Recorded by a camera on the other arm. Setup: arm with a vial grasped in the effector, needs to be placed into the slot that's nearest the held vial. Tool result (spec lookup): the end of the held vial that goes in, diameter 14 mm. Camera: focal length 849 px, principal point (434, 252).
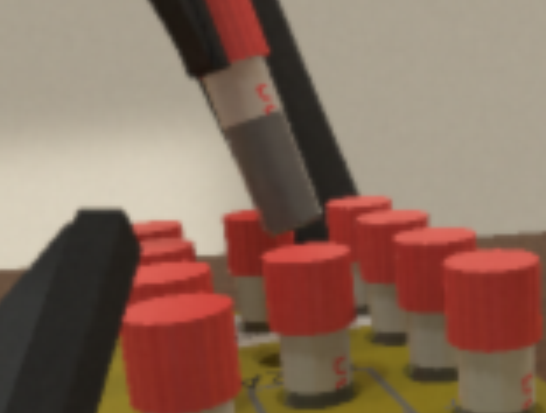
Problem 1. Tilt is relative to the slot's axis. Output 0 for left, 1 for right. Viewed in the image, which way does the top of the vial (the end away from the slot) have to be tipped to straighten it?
1
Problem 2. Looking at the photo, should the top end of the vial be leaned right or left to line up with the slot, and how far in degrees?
Right, 15°
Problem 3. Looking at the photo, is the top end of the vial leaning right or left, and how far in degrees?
Left, 15°
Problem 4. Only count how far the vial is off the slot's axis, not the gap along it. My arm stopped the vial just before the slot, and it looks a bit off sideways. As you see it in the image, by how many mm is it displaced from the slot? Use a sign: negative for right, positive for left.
-3.7 mm
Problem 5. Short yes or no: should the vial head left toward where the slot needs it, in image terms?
Yes
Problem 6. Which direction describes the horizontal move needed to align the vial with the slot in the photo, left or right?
Left
